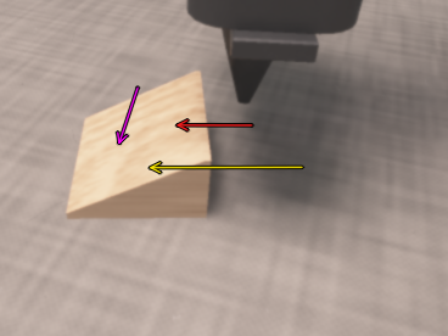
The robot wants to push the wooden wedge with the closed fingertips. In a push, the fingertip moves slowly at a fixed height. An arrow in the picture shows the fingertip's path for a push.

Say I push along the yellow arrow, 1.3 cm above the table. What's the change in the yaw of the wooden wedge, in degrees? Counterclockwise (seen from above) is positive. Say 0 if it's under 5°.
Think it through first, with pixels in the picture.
The push goes from [302, 167] to [150, 167].
In the picture, it goes mostly left.
The center of mass is at [156, 147]. Projected to the push's height, it's at [156, 141].
The push's line passes below the center of mass.
Pushing left, below the center of mass, turns it clockwise.
Answer: -31
